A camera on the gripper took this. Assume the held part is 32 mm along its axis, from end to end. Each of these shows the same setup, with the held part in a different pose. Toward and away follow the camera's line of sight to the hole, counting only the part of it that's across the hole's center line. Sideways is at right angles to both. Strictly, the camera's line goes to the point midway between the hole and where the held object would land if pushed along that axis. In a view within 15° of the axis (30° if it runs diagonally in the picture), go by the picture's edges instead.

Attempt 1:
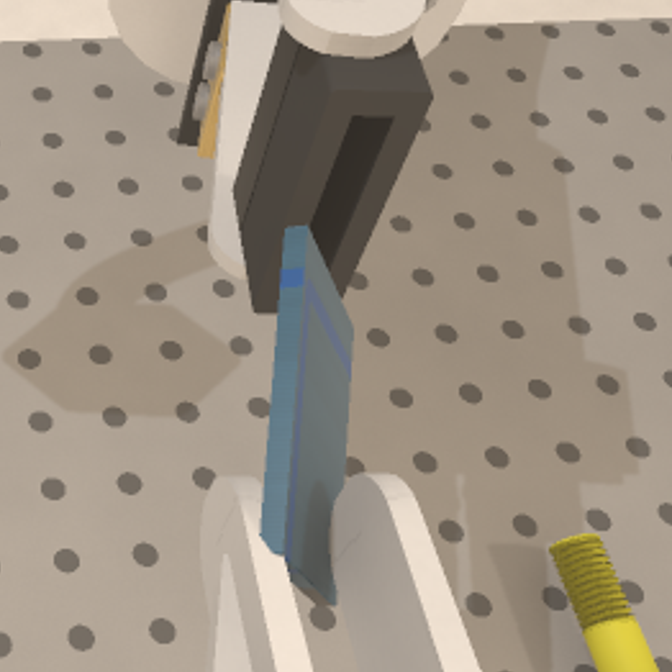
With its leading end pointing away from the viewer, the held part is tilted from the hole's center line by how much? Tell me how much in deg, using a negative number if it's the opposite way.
-17
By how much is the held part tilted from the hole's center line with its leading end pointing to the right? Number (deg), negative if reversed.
14
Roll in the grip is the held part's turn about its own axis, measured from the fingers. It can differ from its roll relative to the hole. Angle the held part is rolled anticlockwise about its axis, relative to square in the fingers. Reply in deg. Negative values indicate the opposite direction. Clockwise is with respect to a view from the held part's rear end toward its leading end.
32
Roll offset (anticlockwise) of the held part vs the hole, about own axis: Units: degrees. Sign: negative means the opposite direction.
29

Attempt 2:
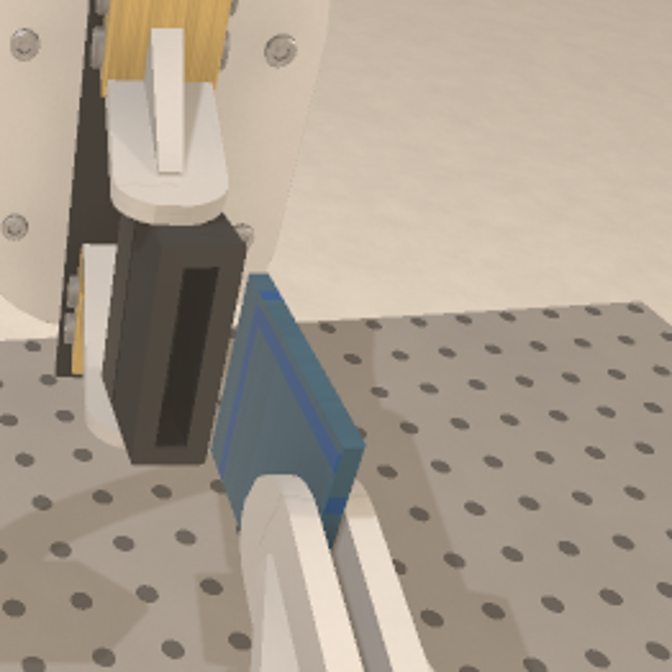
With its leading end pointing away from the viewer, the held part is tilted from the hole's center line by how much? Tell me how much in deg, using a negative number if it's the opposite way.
-1
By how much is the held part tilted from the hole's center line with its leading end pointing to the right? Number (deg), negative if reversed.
3
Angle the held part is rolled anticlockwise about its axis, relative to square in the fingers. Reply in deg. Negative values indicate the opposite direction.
0
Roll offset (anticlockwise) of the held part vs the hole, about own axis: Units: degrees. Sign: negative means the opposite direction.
0

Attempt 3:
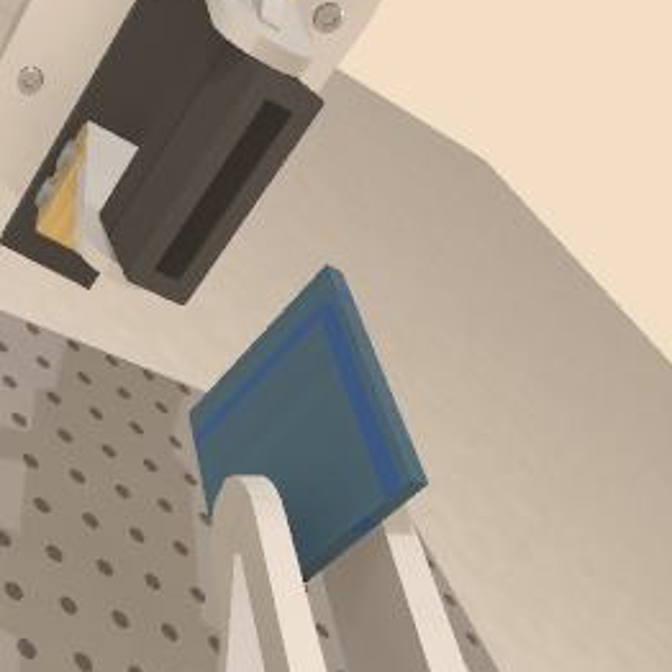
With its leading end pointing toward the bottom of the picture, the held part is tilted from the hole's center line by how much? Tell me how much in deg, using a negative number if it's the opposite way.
-10
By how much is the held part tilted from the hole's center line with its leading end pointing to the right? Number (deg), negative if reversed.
5
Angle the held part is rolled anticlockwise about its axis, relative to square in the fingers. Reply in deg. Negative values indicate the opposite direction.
-26
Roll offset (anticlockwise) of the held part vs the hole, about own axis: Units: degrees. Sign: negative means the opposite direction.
0

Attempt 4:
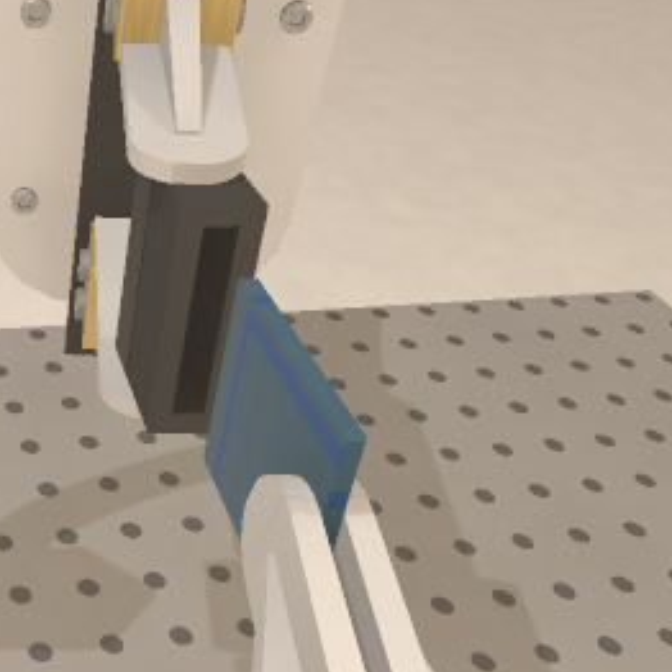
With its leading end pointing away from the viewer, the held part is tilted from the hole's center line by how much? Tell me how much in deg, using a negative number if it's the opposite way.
0
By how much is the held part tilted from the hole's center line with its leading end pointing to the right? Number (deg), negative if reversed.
0
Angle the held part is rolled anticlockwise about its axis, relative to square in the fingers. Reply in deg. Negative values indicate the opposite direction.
0
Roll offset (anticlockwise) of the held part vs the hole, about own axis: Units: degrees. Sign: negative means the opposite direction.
0

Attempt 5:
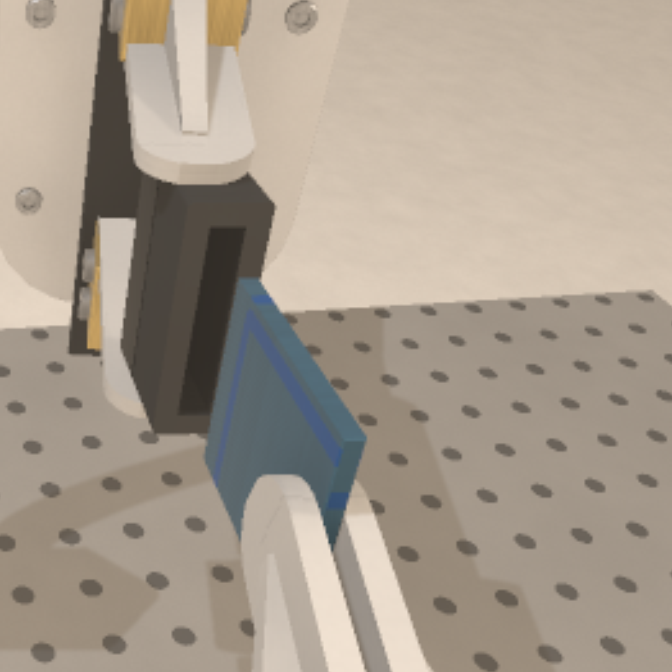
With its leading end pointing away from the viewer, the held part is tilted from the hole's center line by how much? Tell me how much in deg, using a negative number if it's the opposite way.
0
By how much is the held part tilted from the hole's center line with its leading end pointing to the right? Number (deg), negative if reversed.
0
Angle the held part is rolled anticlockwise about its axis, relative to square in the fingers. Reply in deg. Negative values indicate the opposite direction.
0
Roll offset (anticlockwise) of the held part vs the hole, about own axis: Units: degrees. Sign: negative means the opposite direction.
0

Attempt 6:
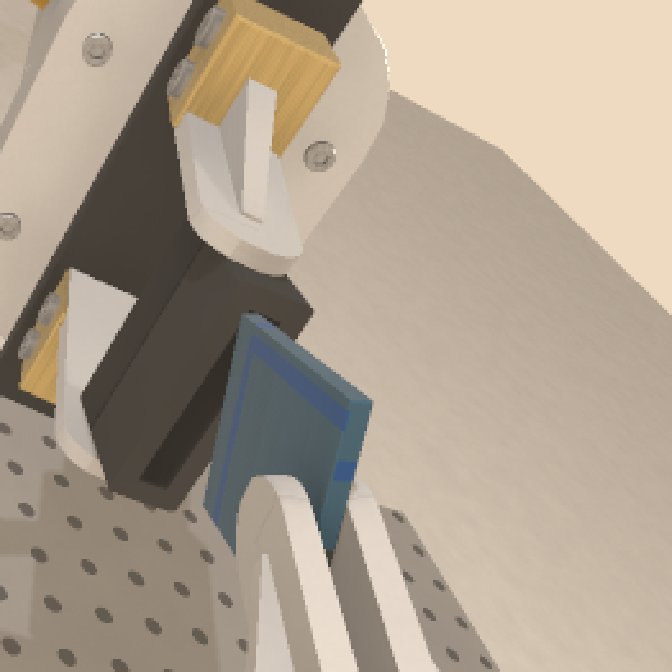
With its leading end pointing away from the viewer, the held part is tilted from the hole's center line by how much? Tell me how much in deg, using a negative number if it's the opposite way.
12
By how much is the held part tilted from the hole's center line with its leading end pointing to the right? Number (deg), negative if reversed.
-5
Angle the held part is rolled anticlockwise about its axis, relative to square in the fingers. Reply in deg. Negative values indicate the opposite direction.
-5
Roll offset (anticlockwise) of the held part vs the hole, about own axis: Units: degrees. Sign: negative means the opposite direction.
18
